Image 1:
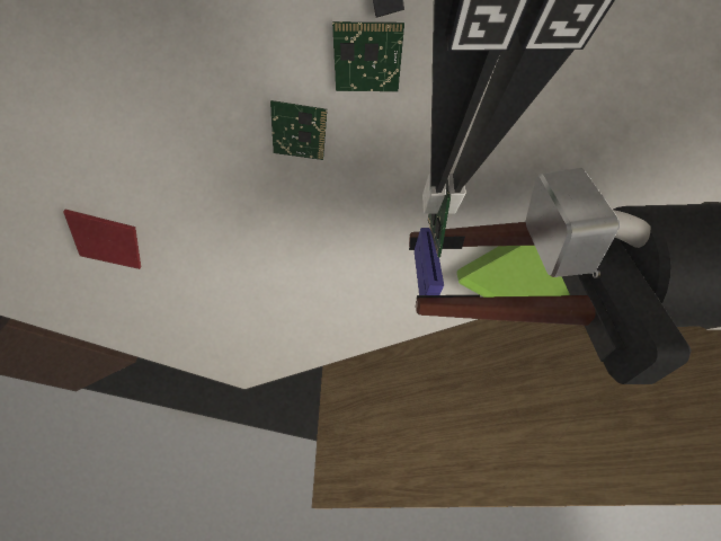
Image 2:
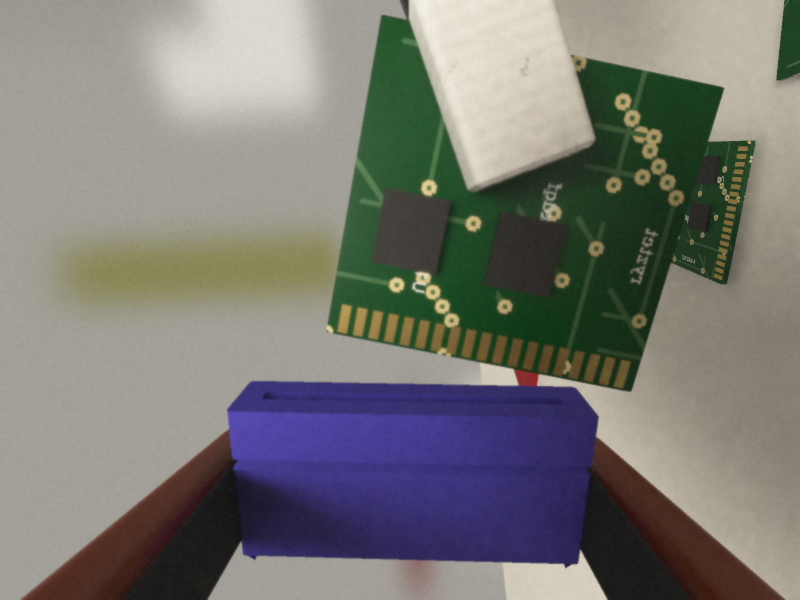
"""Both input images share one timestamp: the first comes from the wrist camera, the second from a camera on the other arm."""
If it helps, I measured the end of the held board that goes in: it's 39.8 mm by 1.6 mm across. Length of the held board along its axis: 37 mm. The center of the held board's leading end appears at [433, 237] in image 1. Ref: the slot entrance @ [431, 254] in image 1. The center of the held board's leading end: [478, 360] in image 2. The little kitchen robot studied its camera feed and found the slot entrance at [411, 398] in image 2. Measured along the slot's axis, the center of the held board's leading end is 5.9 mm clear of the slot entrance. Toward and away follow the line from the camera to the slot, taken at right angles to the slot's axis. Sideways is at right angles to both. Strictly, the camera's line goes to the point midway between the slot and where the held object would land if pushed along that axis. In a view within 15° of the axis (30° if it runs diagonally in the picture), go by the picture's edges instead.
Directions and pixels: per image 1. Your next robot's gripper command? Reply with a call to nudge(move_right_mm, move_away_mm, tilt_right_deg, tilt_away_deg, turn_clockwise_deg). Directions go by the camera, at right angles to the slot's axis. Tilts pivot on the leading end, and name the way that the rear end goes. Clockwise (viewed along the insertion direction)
nudge(2.2, -8.4, 9, -8, 0)
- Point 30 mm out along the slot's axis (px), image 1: [445, 217]
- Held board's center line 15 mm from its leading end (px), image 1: [436, 216]
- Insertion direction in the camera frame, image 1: [-0.08, 0.63, 0.77]
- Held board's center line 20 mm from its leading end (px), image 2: [515, 205]
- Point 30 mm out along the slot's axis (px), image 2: [414, 165]
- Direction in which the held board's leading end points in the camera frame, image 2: [-0.20, 0.97, 0.17]
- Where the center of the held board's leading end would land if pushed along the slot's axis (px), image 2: [476, 402]
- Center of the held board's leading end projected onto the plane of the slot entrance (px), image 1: [431, 244]
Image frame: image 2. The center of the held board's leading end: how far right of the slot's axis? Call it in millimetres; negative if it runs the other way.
8.7
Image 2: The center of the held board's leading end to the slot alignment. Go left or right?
Left
